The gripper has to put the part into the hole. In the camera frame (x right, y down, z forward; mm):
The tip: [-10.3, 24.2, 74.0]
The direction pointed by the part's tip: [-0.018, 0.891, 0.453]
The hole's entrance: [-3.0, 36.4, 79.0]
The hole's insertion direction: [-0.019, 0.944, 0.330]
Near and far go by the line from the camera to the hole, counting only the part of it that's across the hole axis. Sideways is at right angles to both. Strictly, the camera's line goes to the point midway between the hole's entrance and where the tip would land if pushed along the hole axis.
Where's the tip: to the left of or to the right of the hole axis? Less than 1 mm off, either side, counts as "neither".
Left
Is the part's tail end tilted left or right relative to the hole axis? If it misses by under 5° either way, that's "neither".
neither
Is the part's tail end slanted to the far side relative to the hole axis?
No
